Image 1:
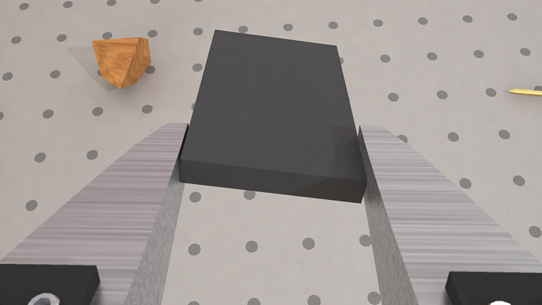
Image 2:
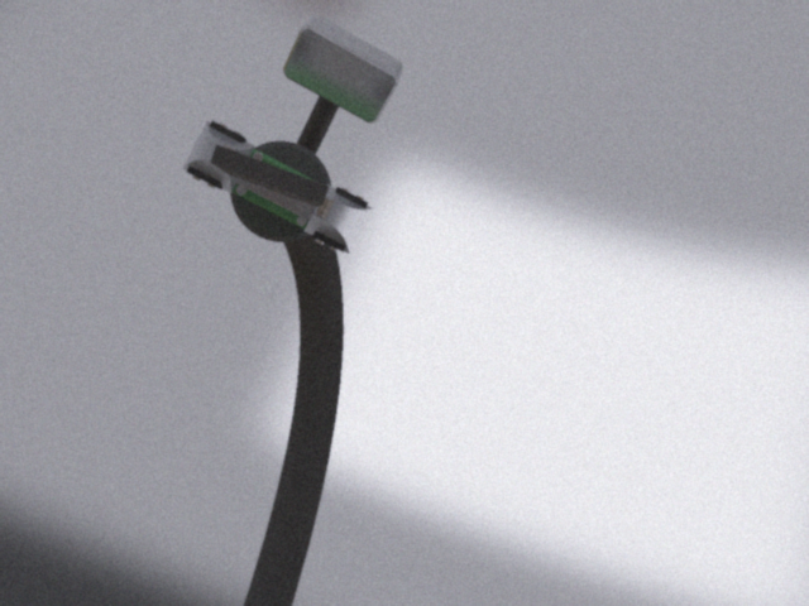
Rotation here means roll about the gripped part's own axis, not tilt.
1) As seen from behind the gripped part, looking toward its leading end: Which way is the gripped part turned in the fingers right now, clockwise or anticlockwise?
clockwise

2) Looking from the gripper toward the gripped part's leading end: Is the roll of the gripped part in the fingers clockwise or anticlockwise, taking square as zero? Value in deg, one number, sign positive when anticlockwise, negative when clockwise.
-7.4
